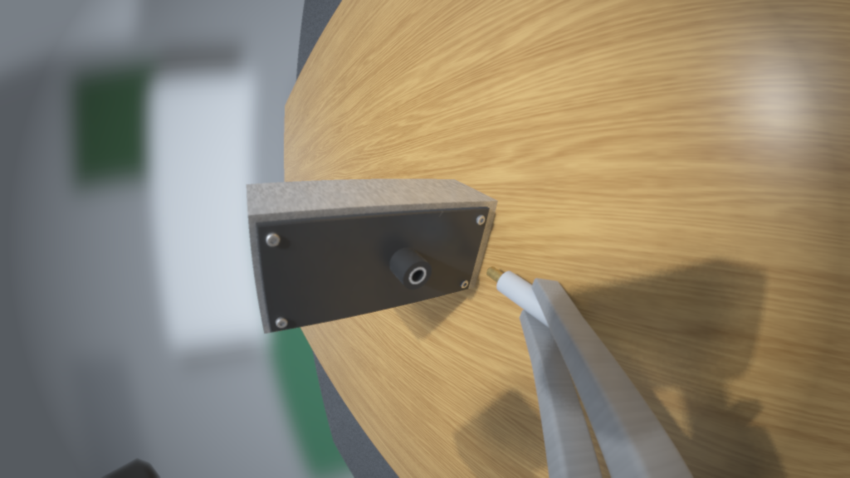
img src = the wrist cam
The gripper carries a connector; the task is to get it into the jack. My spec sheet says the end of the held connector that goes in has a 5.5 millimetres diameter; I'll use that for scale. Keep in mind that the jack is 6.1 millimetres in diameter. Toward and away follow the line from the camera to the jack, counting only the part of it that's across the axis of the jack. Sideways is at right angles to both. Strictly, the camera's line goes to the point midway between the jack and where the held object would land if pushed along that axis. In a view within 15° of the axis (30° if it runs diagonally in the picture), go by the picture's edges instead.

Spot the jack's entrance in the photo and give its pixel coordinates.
[417, 275]
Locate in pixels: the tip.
[489, 270]
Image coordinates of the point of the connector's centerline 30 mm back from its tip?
[534, 301]
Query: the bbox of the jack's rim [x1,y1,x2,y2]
[411, 269, 424, 282]
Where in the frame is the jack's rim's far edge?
[421, 278]
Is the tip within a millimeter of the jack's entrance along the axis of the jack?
yes
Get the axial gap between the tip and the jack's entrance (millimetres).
0.2 mm
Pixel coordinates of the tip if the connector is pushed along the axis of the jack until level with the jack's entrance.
[489, 270]
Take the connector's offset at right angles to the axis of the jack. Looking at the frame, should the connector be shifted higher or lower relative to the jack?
Lower
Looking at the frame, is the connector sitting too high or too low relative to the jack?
Too high
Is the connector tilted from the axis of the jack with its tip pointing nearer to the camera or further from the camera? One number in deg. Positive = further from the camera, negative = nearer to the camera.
1
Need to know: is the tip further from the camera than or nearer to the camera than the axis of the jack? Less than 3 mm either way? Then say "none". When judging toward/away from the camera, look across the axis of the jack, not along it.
further
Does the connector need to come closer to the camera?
Yes.
